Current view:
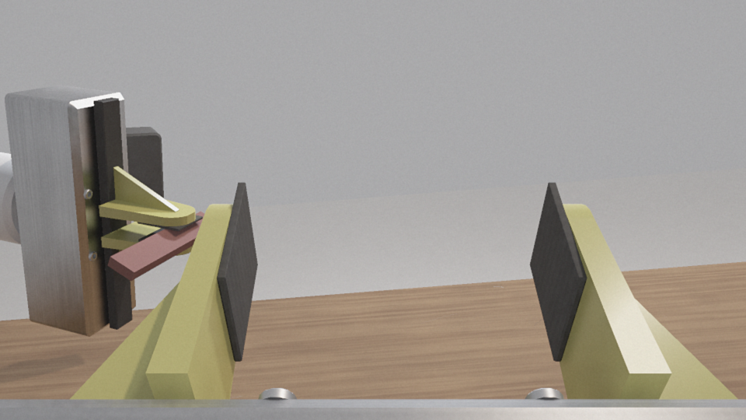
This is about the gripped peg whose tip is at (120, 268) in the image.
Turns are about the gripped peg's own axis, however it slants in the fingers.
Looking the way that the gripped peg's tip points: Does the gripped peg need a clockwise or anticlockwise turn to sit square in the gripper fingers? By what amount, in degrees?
clockwise, 22.4 deg
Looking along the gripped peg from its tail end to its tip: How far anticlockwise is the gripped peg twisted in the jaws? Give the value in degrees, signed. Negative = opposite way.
22.4
